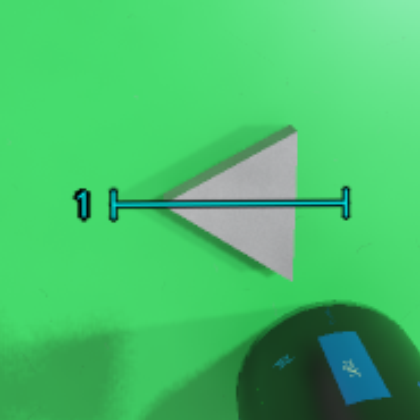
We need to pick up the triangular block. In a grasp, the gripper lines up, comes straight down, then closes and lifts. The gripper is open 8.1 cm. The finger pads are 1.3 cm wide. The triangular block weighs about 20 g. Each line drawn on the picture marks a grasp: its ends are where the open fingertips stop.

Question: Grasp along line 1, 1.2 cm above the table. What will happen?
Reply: It's held firmly, and lifts cleanly.
